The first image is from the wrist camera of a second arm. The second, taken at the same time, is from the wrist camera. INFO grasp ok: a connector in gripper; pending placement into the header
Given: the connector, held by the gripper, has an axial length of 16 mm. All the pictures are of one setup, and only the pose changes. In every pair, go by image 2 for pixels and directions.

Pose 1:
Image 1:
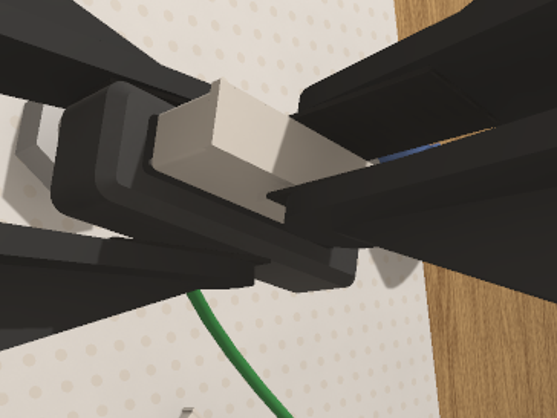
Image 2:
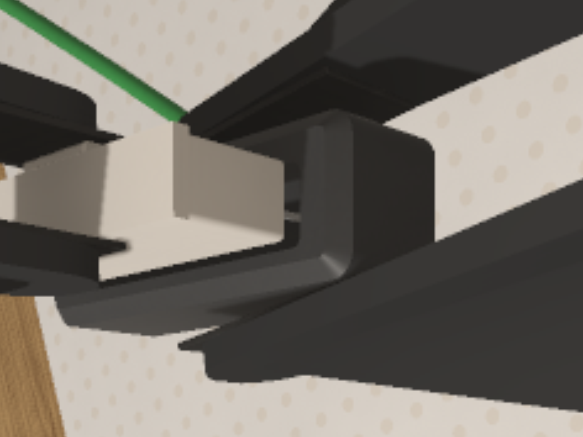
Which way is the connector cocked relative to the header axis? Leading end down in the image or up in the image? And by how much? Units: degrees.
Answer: Down, 0.2°
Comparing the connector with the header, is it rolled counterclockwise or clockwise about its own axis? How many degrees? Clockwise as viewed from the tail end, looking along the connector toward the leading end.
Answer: 0.0°

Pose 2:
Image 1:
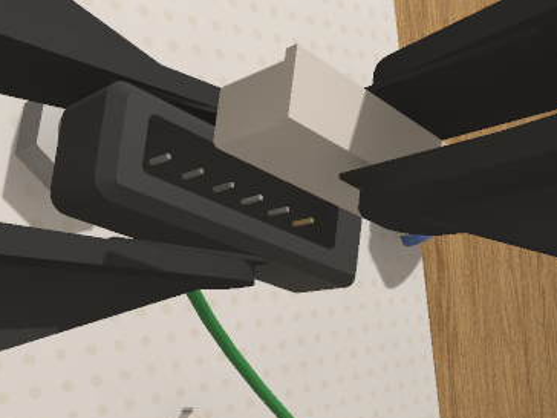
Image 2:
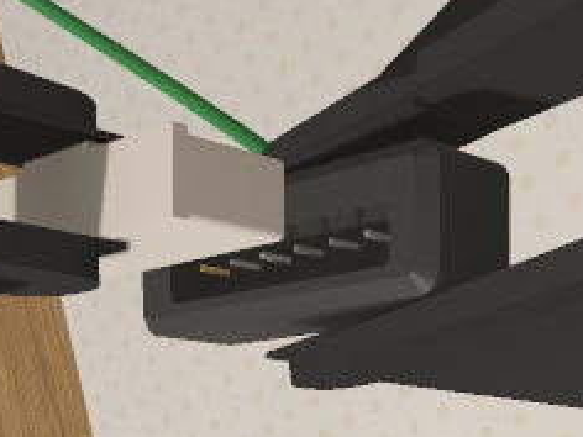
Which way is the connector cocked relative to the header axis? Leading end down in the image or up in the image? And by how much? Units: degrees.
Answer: 0.0°
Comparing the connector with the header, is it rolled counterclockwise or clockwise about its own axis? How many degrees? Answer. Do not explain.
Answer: 0.0°

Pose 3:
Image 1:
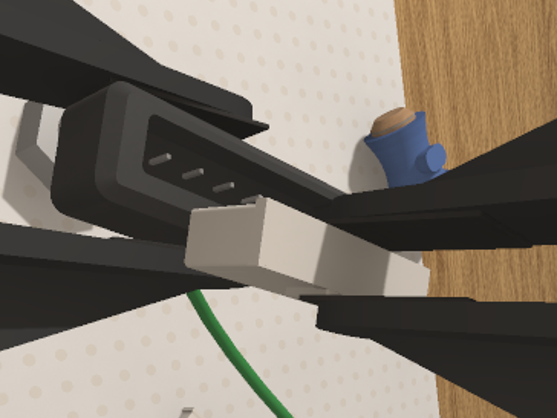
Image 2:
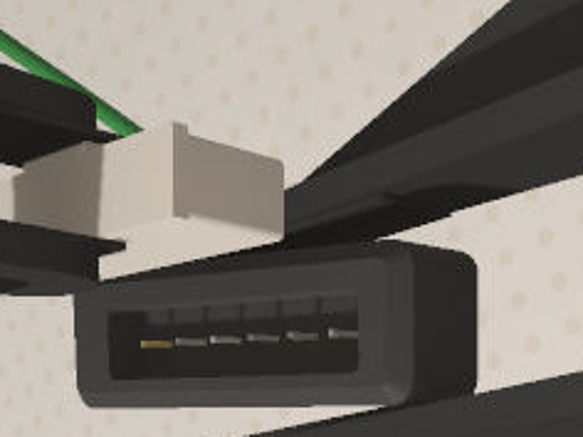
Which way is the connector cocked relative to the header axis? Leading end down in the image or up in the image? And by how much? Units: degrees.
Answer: Down, 2.7°
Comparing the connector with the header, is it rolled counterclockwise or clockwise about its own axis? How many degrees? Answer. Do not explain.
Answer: Counterclockwise, 2.8°

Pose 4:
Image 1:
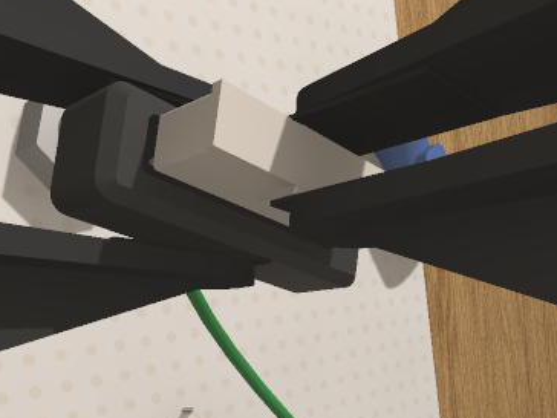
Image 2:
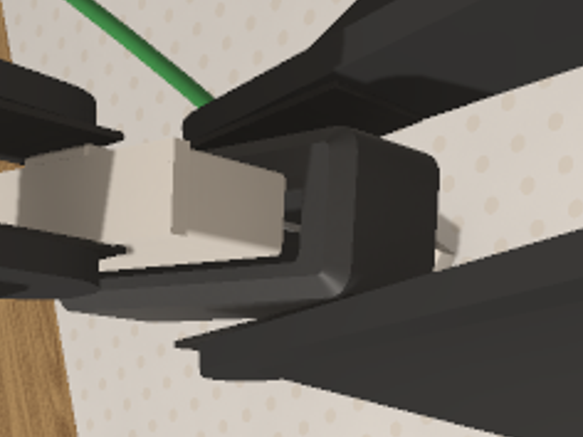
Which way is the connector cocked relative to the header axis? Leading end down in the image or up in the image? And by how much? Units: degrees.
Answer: Up, 0.1°
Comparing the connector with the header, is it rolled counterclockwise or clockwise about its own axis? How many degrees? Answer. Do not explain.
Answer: 0.0°
